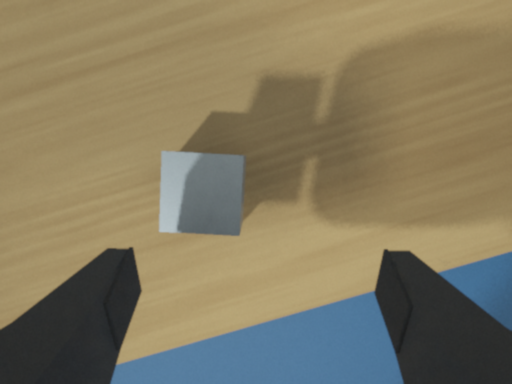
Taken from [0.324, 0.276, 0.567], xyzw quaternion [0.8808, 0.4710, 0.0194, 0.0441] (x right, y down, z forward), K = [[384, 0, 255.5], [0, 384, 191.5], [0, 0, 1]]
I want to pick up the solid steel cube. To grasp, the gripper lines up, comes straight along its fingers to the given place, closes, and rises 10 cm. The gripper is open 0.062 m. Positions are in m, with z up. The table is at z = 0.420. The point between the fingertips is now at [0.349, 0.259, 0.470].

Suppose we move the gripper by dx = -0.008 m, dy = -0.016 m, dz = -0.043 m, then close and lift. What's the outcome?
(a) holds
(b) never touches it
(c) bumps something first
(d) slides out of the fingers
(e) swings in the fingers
d

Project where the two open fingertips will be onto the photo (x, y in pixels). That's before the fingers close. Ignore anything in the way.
[126, 239] and [294, 241]

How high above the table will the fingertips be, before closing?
0.007 m

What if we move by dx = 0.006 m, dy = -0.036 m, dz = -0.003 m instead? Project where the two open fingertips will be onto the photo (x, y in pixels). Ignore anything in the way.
[47, 357] and [275, 359]

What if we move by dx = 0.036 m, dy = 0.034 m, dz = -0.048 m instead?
[302, 260] and [463, 261]

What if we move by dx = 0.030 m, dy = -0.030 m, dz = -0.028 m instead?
[144, 363] and [326, 365]

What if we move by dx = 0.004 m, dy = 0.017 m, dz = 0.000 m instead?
[199, 245] and [441, 247]

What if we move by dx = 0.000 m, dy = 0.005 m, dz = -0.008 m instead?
[160, 251] and [383, 253]
